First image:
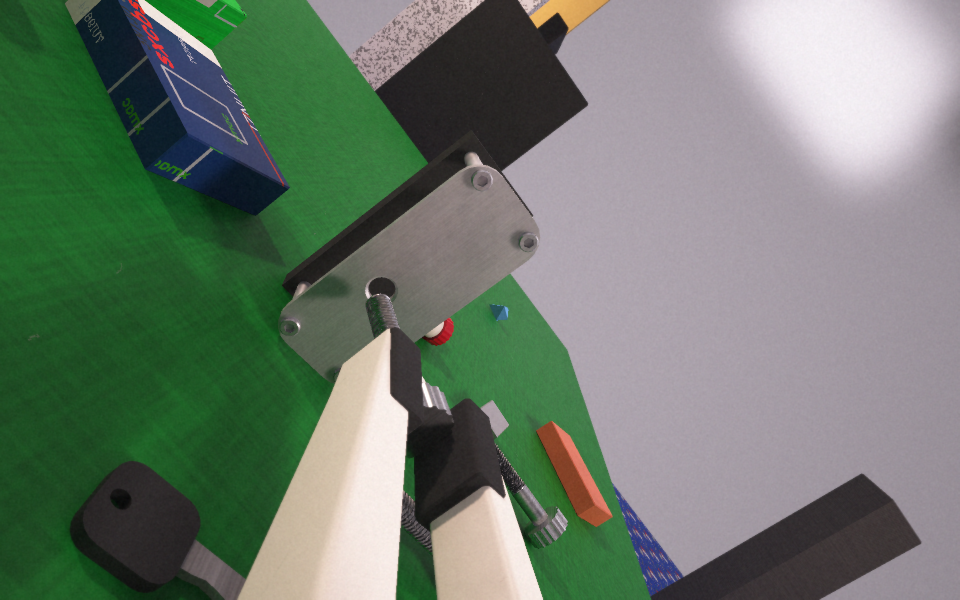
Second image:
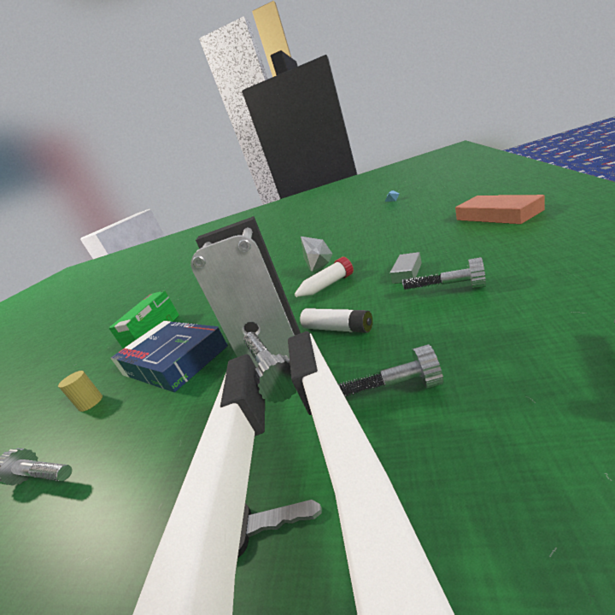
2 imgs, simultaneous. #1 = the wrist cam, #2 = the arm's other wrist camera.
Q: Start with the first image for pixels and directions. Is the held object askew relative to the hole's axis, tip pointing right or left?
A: Left
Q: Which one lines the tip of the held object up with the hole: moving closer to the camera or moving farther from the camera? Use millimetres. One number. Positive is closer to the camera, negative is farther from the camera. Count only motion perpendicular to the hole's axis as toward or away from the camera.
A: 0.4
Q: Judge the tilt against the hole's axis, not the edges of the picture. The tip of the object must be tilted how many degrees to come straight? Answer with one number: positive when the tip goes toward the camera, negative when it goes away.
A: -13°
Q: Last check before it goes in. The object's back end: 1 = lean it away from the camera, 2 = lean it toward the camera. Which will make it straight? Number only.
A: 2
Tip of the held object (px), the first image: (378, 303)
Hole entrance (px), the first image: (381, 290)
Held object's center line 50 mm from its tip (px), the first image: (415, 431)
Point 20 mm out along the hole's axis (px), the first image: (379, 319)
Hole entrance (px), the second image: (251, 329)
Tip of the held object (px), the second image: (250, 338)
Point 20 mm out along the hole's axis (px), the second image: (249, 348)
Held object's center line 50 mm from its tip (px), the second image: (279, 381)
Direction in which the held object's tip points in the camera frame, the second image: [-0.40, -0.28, 0.87]
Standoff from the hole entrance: 8.6 mm
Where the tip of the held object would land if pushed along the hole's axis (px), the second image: (251, 330)
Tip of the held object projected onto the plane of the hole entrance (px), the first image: (379, 291)
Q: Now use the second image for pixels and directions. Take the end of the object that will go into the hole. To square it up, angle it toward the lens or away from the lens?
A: Toward the lens
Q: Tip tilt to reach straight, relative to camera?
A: 9° toward the camera.
